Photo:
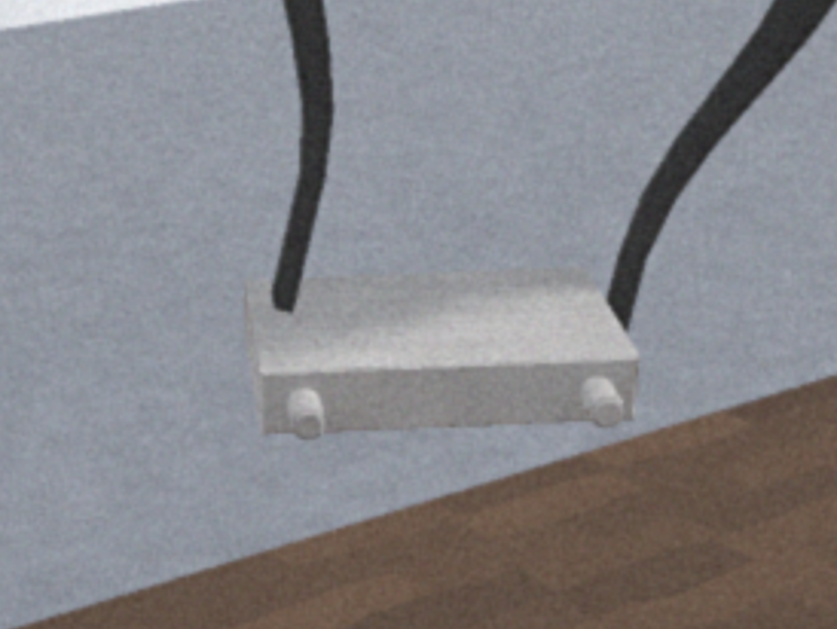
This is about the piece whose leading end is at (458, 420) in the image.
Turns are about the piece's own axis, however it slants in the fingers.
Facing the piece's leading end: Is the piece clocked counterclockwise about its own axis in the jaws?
Yes
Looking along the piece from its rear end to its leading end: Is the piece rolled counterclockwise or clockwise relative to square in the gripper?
Clockwise
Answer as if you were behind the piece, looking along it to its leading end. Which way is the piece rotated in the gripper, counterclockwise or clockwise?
Clockwise
